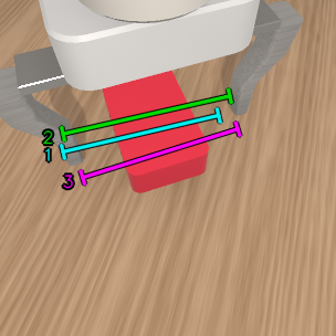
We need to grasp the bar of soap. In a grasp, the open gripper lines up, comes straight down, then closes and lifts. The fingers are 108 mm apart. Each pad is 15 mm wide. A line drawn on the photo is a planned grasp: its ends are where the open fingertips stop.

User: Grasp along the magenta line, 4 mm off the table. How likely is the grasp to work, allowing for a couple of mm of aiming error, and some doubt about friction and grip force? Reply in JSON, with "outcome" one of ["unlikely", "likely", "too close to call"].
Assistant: {"outcome": "likely"}
